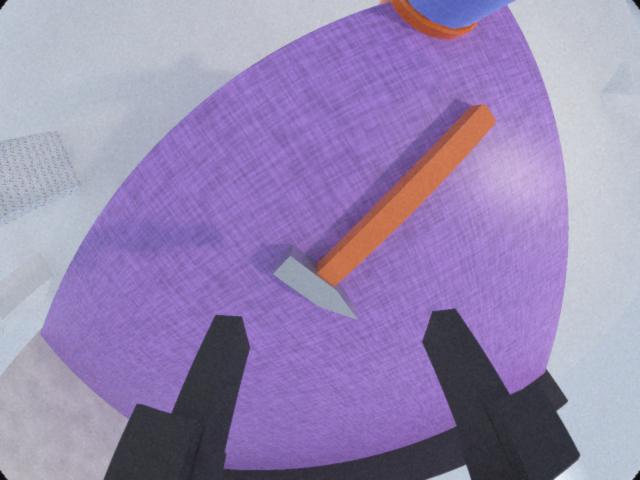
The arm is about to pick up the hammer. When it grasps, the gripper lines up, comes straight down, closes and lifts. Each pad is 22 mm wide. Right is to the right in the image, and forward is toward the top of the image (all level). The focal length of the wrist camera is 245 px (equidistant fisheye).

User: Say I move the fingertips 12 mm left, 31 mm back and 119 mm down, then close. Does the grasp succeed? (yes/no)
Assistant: yes

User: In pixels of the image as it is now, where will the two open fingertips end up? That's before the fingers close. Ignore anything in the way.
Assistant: [269, 267] and [362, 266]

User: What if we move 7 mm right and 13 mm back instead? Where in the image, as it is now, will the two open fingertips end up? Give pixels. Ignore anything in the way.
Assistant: [263, 349] and [431, 341]

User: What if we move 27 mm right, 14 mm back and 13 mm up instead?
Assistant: [301, 372] and [470, 354]
